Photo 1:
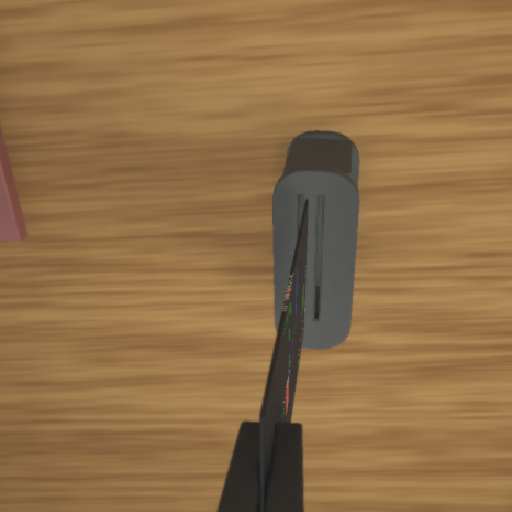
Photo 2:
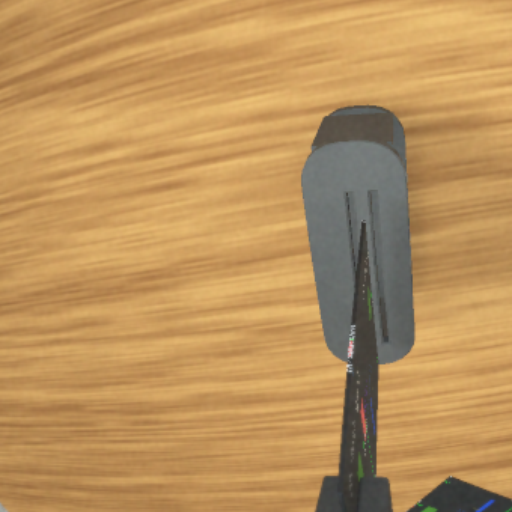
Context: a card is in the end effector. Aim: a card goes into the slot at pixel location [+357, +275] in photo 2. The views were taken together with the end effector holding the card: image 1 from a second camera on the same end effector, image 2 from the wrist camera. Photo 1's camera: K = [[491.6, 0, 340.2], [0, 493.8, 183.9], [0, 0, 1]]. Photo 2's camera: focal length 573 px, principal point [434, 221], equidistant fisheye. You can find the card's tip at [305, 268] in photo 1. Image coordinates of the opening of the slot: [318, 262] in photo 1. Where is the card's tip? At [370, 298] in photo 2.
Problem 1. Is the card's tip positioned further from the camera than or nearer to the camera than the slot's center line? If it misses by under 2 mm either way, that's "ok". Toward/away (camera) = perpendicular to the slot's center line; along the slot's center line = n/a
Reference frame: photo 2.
Further

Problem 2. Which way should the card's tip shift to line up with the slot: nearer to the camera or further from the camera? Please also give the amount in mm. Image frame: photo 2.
Nearer, 2.7 mm

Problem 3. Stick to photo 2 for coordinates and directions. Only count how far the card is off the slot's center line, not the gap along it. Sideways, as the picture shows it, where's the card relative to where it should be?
Too far right

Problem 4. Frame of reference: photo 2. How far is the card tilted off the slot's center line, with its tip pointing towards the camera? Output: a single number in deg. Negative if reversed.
+3

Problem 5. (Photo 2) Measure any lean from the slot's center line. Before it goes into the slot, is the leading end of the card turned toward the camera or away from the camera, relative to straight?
toward
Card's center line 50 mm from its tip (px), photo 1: [286, 376]
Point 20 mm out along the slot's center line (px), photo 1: [313, 298]
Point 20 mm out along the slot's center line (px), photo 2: [353, 313]
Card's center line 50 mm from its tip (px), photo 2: [364, 428]
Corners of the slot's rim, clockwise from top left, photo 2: [346, 195], [352, 195], [368, 342], [363, 343]
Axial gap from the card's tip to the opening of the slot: 8.4 mm
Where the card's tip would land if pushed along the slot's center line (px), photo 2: [371, 283]
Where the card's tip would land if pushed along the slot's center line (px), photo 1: [307, 254]

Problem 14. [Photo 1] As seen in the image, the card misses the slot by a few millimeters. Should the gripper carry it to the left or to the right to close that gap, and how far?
To the right, 4.4 mm

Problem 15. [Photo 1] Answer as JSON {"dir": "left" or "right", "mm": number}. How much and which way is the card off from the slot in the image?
{"dir": "left", "mm": 4.4}

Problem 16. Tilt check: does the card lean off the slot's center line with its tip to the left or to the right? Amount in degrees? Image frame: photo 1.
0°
